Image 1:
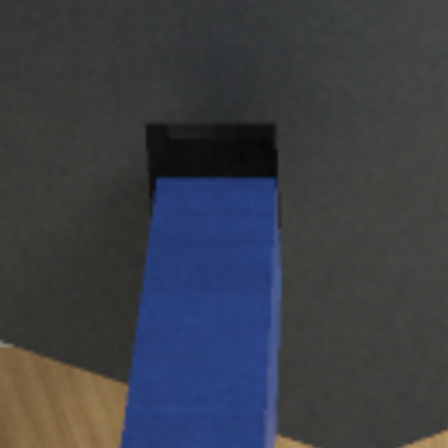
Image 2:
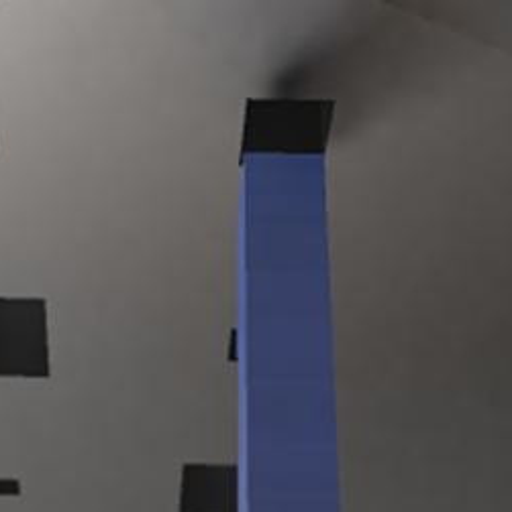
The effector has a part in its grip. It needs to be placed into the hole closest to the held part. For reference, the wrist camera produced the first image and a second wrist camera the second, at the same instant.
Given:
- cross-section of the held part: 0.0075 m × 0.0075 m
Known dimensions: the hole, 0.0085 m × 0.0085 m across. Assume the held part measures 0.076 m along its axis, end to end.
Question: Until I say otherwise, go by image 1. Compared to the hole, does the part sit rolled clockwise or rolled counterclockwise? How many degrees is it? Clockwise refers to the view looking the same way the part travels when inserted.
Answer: 0 deg
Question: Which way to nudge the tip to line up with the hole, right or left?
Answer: left
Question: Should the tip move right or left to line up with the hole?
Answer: left
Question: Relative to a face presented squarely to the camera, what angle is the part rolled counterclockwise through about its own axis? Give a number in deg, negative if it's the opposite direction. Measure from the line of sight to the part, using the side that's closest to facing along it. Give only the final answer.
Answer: 7
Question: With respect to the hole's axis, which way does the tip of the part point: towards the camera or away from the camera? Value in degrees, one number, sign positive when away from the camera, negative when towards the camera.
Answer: -3
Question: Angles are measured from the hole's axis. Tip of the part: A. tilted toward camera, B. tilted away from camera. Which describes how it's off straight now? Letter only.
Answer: A
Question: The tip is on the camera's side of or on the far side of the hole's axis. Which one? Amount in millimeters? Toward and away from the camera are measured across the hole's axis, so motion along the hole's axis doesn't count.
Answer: 0.2 mm to the far side
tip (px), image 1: (220, 231)
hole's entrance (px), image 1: (213, 183)
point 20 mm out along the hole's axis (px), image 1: (199, 317)
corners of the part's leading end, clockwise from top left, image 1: (157, 179), (276, 178), (281, 282), (165, 283)
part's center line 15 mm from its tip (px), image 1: (210, 349)
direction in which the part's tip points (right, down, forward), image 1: [-0.09, -0.58, 0.81]
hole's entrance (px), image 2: (285, 134)
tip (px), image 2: (279, 185)
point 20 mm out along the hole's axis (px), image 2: (288, 294)
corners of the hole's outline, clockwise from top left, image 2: (246, 97), (335, 100), (322, 168), (238, 166)
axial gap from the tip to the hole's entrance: 7.0 mm
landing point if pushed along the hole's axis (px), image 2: (279, 131)
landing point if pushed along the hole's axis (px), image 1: (224, 188)
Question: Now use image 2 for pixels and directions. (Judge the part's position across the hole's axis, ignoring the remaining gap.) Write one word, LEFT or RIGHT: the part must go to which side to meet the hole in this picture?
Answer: RIGHT
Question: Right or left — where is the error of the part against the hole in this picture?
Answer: Left
